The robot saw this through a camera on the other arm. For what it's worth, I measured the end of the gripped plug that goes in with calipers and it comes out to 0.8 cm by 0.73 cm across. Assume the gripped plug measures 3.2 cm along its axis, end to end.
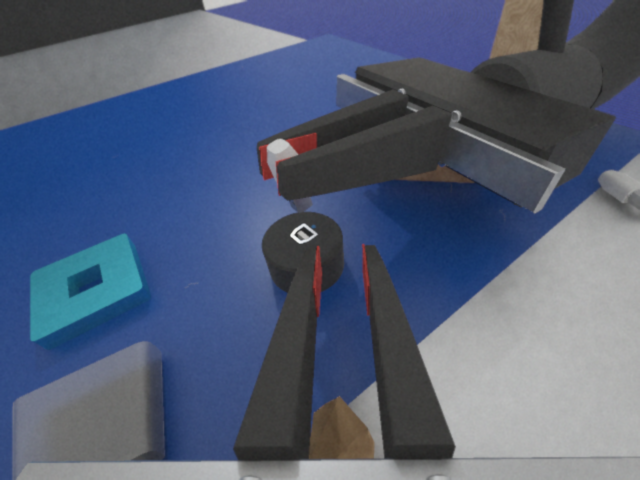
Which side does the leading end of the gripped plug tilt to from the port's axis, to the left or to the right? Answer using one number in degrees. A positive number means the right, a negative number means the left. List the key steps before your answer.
Leading end at [301, 205]
30 mm back along its center line: [279, 150]
If it were straight, that would be at [291, 145]
The difference has a component of 12.0 px to the left
At about 2.7 px/mm, that's 12.0 / 2.7 = 4.4 mm
Its top leans asin(4.4 / 30) = 8° that way, so its leading end points to the right
So: 8

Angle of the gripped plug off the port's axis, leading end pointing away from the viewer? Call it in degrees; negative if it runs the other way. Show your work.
If it were straight, the gripped plug would be seen about 50° from end-on
It's seen about 47° from end-on
Its top leans 50 - 47 = 3° toward the viewer, so its leading end points away from the viewer
So: 3

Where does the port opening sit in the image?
[303, 234]

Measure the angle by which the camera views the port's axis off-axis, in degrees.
44°

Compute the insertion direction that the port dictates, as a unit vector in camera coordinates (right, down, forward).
[0.07, 0.68, 0.73]

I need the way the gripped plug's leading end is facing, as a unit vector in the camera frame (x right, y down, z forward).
[0.20, 0.61, 0.77]

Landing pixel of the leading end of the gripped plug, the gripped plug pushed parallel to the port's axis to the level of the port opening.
[306, 234]

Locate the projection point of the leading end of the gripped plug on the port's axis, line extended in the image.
[297, 205]

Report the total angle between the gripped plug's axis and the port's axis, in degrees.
9°

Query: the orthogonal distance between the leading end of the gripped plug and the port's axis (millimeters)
1.8 mm
